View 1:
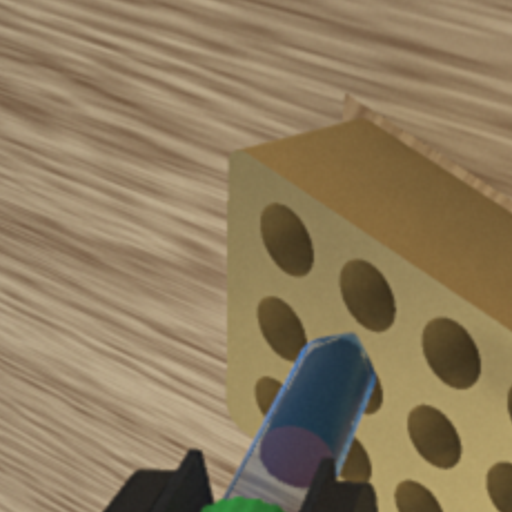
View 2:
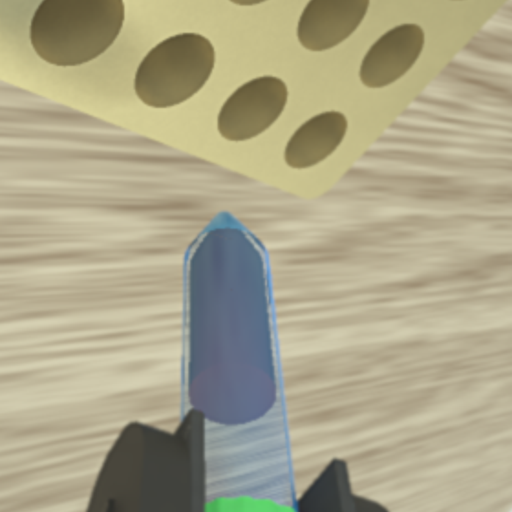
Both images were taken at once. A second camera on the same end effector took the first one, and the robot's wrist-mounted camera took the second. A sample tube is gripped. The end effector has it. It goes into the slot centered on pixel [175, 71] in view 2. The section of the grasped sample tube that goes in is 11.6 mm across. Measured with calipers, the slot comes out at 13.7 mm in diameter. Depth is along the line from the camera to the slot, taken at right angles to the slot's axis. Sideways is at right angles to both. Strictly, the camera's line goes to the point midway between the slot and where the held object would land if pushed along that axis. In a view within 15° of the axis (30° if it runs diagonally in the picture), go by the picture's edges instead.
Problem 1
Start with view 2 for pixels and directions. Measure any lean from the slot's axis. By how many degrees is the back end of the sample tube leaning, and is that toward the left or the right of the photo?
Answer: 17°, toward the left.
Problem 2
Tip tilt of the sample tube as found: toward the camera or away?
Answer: As found, the tip is tilted 27° away from the camera.
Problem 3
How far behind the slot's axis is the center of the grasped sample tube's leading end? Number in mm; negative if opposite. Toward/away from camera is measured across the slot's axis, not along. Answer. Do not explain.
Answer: 7.3
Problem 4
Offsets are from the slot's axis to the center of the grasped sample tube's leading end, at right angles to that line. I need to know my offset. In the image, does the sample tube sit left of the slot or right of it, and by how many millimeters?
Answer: Left of it, 7.2 mm
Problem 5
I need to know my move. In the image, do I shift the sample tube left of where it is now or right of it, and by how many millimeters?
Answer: Right of it, 7.2 mm
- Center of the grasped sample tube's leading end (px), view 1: (351, 340)
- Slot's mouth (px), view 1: (451, 353)
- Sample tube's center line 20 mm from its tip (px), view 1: (322, 403)
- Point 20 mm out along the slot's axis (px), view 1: (374, 395)
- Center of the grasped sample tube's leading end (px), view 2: (224, 219)
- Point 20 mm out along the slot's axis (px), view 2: (240, 155)
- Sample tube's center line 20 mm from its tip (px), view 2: (228, 309)
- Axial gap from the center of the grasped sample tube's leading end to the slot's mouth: 22.1 mm
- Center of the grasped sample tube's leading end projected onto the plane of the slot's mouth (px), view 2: (157, 124)
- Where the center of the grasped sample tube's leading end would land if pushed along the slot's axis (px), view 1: (441, 298)
